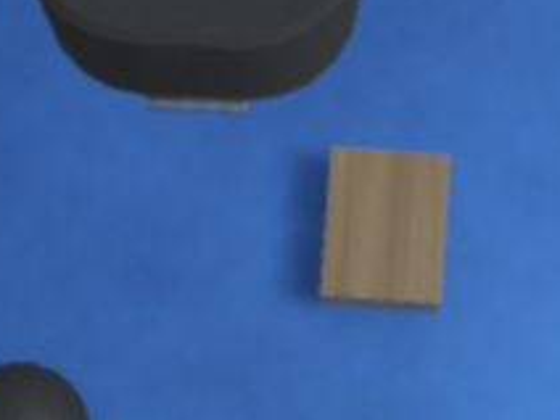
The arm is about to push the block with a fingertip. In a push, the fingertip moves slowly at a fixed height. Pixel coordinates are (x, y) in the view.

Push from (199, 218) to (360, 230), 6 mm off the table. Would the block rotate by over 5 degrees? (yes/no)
no
